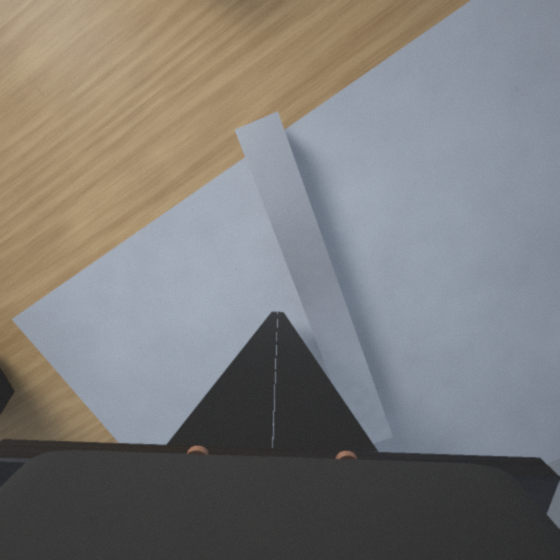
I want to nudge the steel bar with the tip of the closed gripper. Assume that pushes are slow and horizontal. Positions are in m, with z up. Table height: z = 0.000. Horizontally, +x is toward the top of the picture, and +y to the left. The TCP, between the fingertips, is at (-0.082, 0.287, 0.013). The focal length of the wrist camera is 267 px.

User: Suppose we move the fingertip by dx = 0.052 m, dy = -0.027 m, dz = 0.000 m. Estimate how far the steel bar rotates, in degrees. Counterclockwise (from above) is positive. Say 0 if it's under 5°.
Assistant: -14

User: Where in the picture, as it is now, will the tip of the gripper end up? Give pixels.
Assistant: (321, 234)

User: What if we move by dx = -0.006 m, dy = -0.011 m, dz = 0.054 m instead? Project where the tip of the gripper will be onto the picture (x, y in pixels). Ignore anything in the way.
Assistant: (299, 365)

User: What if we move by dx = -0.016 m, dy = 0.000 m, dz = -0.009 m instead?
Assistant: (277, 332)
